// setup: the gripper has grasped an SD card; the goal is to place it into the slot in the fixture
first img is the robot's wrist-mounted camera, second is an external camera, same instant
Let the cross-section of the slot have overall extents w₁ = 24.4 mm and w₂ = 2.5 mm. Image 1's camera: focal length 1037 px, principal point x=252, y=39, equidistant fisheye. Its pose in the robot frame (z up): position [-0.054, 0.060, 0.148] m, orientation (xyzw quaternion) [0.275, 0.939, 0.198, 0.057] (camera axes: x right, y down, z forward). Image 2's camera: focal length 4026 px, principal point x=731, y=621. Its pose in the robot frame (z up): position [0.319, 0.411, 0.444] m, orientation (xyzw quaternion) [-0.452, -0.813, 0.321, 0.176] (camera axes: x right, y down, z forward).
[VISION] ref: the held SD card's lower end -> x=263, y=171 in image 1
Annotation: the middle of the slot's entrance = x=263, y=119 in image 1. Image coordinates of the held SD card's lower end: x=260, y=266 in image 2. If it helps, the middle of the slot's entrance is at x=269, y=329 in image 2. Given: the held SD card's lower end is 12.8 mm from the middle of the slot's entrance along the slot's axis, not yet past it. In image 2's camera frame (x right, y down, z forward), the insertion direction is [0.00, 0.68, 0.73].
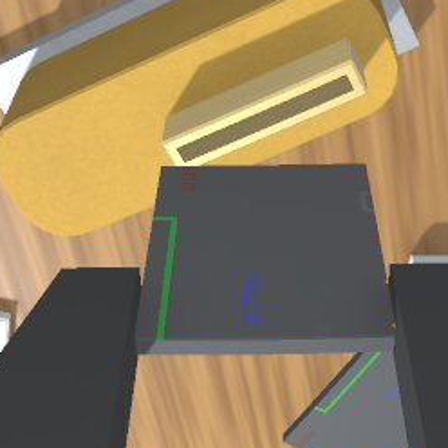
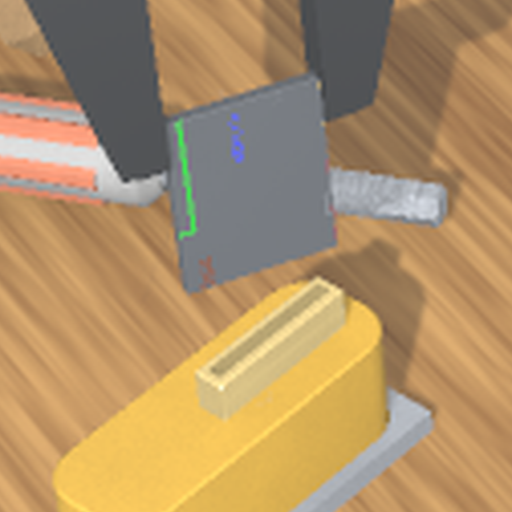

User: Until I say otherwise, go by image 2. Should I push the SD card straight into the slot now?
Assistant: Not yet. Roll the SD card 25° counterclockwise, as seen from its tail end. Then slide it straight in.

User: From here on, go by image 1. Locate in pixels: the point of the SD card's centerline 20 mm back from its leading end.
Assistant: x=264, y=271

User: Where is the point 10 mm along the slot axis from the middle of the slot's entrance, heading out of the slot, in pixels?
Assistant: x=264, y=159

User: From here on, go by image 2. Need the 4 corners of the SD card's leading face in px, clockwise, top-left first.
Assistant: x=182, y=287, x=333, y=238, x=338, y=246, x=187, y=295

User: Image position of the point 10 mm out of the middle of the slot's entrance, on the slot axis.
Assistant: x=263, y=280

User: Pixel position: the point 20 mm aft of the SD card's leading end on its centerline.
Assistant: x=247, y=162

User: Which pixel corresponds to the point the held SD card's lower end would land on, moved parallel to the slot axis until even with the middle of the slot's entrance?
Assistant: x=268, y=330

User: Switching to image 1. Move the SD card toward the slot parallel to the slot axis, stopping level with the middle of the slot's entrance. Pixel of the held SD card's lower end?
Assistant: x=262, y=120
